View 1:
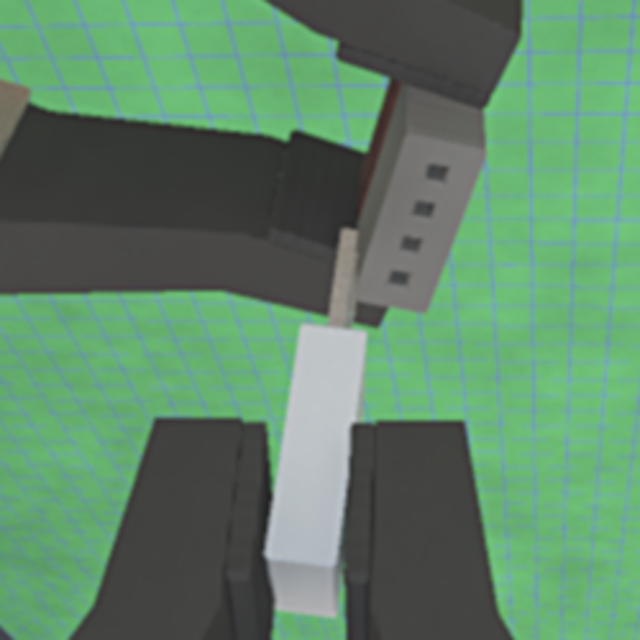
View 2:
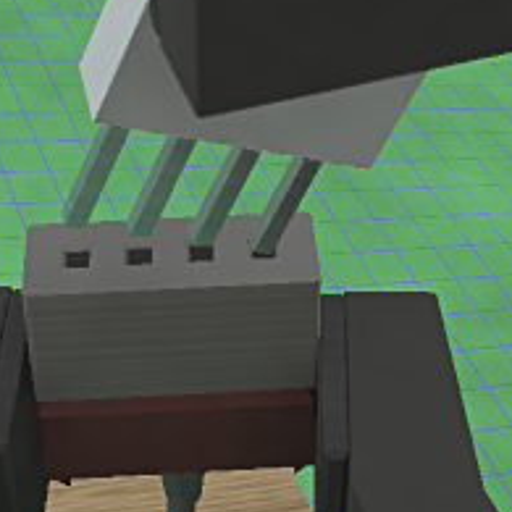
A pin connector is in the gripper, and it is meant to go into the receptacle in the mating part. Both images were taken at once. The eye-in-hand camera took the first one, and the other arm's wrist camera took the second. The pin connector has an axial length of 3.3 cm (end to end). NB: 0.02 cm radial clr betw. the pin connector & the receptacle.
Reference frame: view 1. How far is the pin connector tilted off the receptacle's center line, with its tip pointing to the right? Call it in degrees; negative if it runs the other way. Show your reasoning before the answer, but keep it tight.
Tip at (349,266)
30 mm back along its center line: (307,558)
If it were straight, that would be at (336,500)
The difference has a component of 31.3 px to the left
At about 11.27 px/mm, that's 31.3 / 11.27 = 2.8 mm
Its rear end leans asin(2.8 / 30) = 5° that way, so its tip points to the right
Answer: 5
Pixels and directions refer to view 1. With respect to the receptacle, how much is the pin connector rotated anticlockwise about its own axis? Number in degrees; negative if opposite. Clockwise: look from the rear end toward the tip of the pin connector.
11
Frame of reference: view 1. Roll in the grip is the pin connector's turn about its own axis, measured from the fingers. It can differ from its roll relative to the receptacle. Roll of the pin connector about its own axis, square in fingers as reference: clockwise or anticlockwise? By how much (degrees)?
Clockwise, 2°
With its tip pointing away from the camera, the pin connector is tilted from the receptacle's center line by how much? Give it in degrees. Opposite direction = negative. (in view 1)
-23
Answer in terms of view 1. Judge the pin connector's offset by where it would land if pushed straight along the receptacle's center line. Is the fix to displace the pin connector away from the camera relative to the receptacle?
Yes
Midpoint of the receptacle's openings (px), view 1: (417,228)
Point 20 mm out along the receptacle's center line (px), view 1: (417,362)
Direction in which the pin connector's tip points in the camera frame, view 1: [0.13, -0.88, 0.46]
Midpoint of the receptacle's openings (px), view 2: (170,252)
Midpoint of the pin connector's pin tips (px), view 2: (169,233)
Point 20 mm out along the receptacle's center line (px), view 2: (159,48)
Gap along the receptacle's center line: 8.2 mm
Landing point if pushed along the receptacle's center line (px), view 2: (173,314)
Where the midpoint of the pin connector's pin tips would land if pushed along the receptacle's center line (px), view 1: (352,215)
